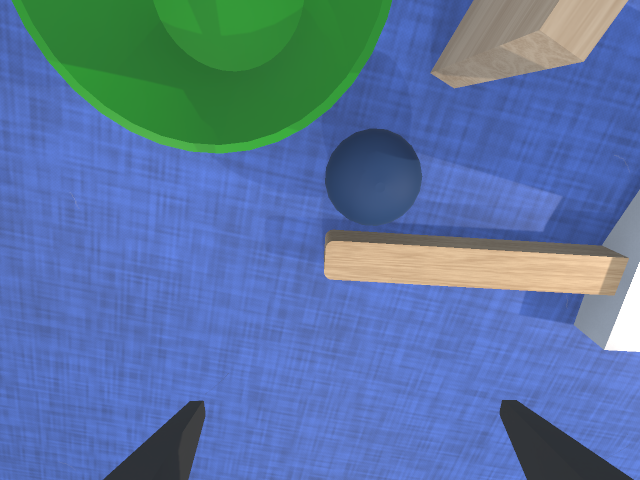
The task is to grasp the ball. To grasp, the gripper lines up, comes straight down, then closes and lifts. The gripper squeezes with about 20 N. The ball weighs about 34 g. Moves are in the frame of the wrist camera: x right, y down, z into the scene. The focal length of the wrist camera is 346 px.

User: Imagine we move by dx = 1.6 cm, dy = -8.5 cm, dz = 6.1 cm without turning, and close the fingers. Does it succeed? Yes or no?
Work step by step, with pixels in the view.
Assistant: Open fingertips: (276, 179) and (467, 178)
Their height above the table: 2.3 cm
Way in: clear.
The fingers overlap it by 2.4 cm from their tips.
Width at the pads: 4.7 cm
Once gripped, the pads press on it head-on.
Weight: about 34 g
Center of mass: (372, 178), 0.1 cm horizontally from the middle of where it's gripped
The pads can hold that.
Answer: Yes
